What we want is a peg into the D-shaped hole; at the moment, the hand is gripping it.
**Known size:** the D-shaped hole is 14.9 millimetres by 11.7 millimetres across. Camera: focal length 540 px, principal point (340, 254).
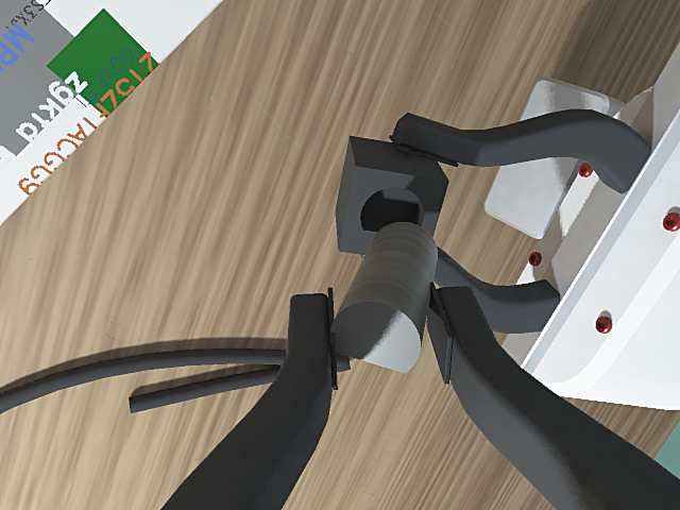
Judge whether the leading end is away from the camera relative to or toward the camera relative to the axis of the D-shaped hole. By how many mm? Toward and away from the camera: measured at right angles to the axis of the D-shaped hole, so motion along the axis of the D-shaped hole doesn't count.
3 mm away
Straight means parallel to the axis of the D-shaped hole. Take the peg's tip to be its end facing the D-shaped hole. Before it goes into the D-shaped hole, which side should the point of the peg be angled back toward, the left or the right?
It should be angled back toward the left.
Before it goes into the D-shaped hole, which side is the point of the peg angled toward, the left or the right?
It's angled toward the right.
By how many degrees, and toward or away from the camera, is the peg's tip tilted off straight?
8.9 degrees, away from the camera.
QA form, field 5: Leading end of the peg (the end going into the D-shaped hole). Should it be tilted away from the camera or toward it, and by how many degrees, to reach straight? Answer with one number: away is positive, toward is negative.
-8.9°
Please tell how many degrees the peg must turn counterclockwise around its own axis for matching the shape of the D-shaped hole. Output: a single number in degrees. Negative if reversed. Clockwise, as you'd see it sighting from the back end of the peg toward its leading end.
-0.1
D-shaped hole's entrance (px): (392, 217)
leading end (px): (403, 253)
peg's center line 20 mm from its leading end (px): (389, 297)
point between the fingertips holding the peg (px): (380, 306)
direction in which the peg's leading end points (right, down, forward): [0.24, -0.40, 0.88]
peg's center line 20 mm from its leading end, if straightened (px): (419, 305)
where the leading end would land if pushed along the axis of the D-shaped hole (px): (396, 229)
